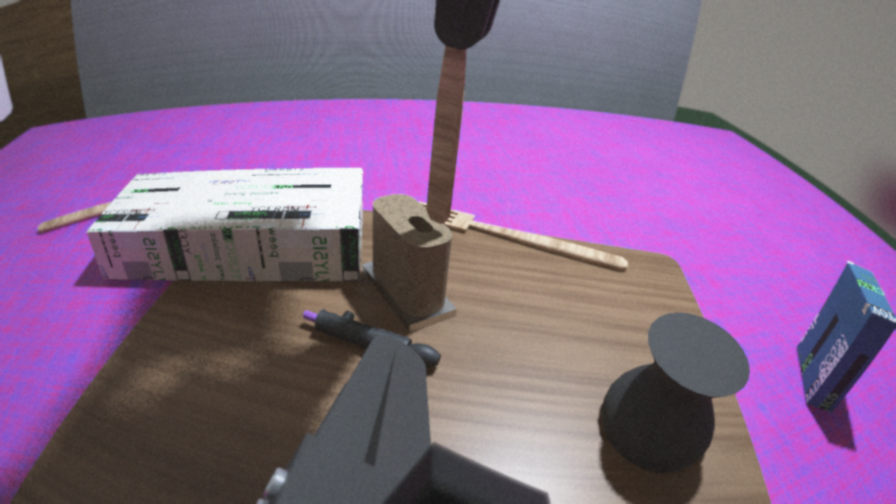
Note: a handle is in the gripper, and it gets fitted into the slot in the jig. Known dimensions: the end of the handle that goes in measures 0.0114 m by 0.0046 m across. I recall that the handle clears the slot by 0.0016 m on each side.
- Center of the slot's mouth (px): x=420, y=224
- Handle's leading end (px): x=437, y=220
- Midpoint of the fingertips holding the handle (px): x=460, y=44
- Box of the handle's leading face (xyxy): [430, 217, 444, 224]
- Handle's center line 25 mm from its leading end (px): x=443, y=165
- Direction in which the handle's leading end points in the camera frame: [-0.10, 0.83, 0.55]
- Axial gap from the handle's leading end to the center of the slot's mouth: 4.2 mm
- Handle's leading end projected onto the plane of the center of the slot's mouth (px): x=436, y=229
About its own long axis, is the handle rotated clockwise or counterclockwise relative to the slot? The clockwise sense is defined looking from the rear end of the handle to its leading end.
Counterclockwise
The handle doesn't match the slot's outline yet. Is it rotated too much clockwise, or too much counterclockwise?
It's rotated too much counterclockwise.
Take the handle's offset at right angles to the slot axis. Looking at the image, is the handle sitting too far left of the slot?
No
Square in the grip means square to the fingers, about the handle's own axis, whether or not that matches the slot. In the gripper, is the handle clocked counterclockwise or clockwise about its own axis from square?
Clockwise
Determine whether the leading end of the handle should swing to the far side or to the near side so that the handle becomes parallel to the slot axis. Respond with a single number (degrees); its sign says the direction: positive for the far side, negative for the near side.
0
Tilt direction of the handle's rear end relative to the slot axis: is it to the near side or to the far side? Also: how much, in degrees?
0 degrees
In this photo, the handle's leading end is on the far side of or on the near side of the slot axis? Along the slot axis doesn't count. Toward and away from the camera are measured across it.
Near side
